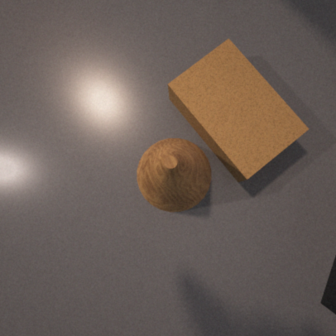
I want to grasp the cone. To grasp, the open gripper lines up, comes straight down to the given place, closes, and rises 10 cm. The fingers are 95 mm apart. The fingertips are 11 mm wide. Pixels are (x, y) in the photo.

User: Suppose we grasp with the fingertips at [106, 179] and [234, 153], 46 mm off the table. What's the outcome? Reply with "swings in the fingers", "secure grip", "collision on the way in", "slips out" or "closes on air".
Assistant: secure grip
